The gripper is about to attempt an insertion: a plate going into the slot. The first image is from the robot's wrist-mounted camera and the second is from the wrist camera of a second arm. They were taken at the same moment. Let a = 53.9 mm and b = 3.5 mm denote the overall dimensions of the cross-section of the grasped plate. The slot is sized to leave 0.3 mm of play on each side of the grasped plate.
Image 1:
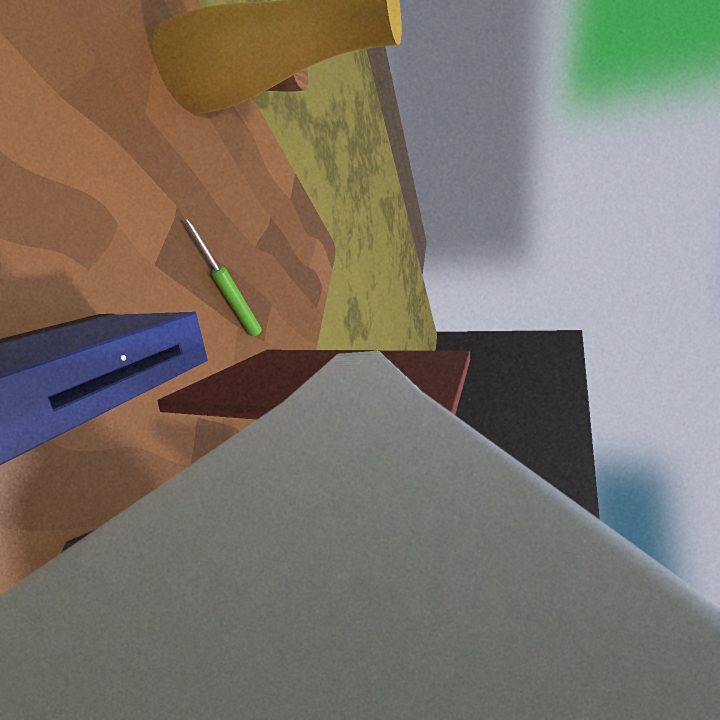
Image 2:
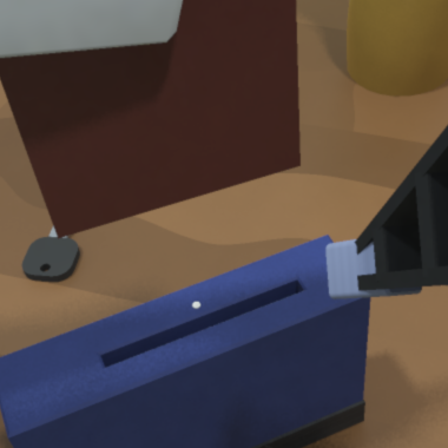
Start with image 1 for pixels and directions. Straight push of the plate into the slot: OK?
Not yet. Roll the plate 3.7° counterclockwise, as seen from its back end. Then push it straight in.
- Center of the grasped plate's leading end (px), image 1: (222, 375)
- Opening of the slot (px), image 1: (127, 371)
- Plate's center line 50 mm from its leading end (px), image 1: (363, 379)
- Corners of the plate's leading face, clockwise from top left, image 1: (156, 399), (266, 349), (267, 358), (159, 412)
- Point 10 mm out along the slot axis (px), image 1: (147, 372)
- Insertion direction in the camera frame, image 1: [-0.94, -0.01, 0.34]
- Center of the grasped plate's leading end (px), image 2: (180, 196)
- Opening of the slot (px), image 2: (204, 320)
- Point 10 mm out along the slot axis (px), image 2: (199, 295)
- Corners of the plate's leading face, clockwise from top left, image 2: (55, 227), (294, 156), (300, 166), (58, 239)
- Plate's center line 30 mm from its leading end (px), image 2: (158, 79)
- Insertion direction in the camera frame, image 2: [0.08, 0.65, 0.75]
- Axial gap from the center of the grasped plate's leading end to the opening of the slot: 43.7 mm
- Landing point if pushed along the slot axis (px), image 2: (203, 321)
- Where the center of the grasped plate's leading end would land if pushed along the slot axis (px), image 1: (126, 371)
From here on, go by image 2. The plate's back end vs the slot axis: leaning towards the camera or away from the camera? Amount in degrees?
0.0°
